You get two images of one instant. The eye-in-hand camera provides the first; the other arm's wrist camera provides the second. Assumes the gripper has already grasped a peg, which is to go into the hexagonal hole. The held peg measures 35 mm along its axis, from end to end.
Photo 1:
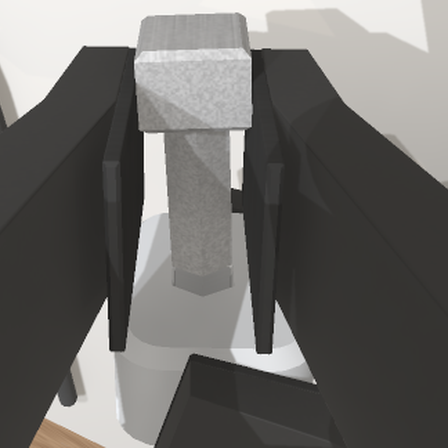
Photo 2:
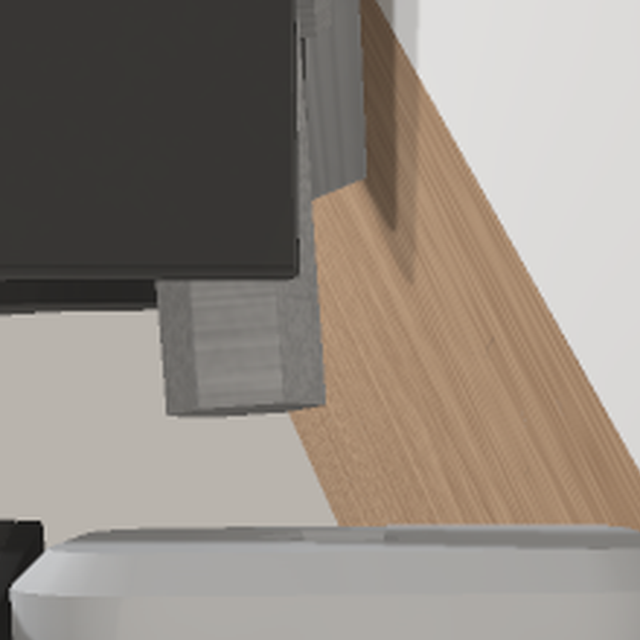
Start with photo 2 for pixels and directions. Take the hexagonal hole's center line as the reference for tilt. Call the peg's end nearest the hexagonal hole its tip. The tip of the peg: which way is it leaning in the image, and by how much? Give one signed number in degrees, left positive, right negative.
-3°

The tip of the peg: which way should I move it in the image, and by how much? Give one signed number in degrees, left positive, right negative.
3°

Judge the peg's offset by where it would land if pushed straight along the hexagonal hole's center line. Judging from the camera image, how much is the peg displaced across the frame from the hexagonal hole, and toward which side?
5.9 mm toward the left

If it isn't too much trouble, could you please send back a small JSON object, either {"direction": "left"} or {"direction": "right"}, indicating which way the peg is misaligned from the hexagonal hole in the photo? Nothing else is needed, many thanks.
{"direction": "left"}

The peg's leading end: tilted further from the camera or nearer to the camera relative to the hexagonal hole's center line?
Nearer

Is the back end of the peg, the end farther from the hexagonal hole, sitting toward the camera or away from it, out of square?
Away from it

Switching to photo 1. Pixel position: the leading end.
(202,254)

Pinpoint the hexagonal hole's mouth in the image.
(202,275)

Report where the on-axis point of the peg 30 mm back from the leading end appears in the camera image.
(194,65)

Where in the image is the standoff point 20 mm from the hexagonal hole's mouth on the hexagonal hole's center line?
(205,160)

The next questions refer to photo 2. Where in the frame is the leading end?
(246,410)

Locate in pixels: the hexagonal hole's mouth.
(343,535)

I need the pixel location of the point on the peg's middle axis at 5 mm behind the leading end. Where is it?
(240,328)

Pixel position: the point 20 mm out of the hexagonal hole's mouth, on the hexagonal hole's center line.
(340,203)

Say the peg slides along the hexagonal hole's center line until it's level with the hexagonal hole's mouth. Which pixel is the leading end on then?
(248,536)

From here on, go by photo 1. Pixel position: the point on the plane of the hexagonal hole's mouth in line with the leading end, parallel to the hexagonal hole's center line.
(201,298)

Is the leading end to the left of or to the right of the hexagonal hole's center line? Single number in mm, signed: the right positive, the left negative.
-0.2

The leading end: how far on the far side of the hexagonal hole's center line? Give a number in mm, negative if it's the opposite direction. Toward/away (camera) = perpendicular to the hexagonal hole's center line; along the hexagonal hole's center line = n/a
-5.9

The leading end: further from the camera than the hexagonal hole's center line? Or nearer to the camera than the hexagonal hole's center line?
Nearer
